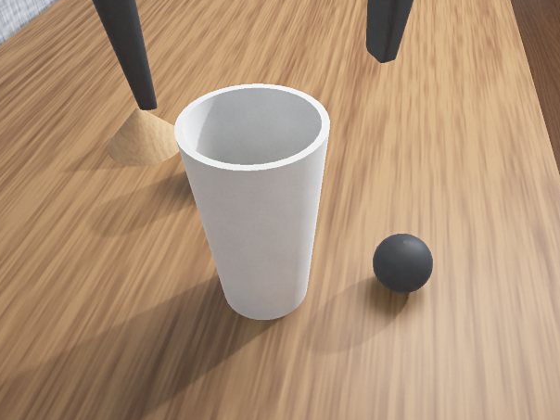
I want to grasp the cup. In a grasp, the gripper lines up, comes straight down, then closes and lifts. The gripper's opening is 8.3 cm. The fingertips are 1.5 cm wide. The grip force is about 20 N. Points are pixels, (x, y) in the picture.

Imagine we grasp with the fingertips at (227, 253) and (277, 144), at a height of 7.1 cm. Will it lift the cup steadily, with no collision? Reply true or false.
true
